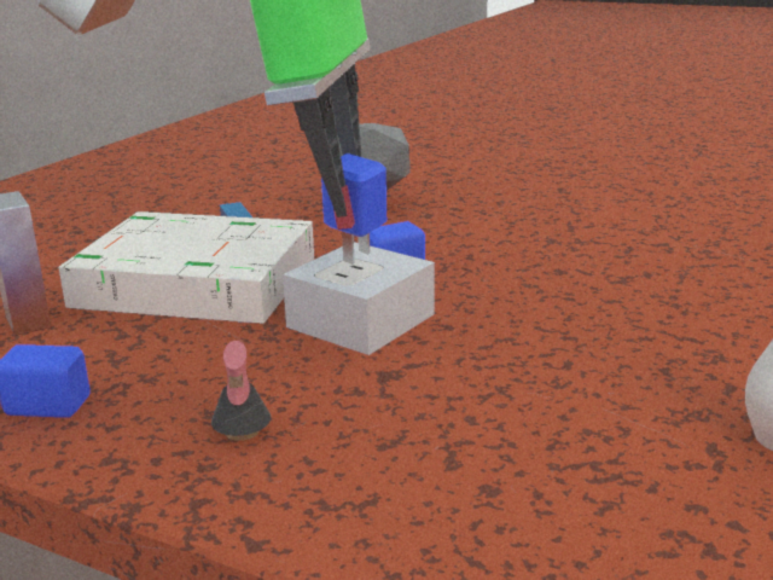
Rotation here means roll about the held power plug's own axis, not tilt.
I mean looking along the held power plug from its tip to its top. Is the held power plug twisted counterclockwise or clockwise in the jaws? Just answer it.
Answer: Counterclockwise

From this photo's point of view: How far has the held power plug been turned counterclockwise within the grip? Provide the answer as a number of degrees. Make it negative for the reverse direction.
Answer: -27

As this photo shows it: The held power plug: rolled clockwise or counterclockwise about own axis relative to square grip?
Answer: Clockwise

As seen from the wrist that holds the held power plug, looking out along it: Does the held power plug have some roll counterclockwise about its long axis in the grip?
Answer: No
